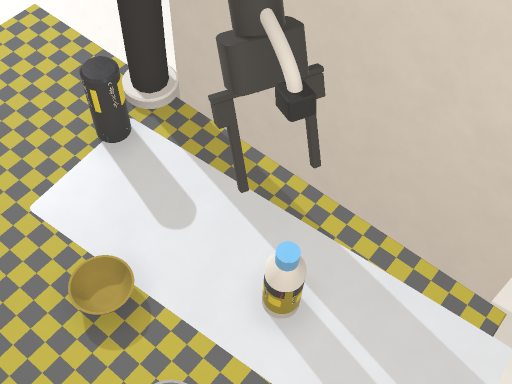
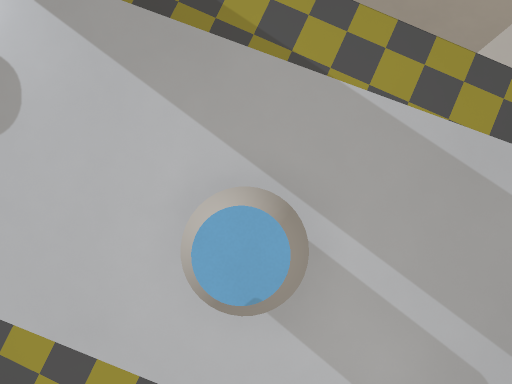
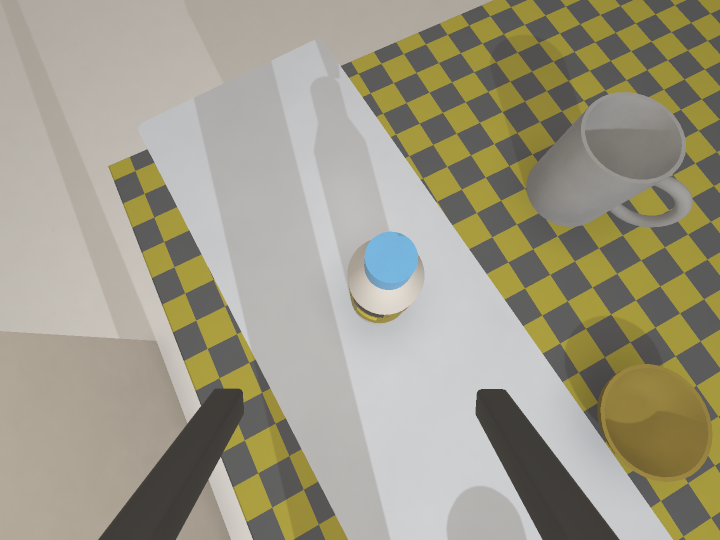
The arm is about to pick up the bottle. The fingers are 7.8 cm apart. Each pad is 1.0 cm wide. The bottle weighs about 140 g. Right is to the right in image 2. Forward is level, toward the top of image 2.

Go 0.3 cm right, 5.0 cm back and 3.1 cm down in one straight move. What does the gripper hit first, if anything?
Nothing
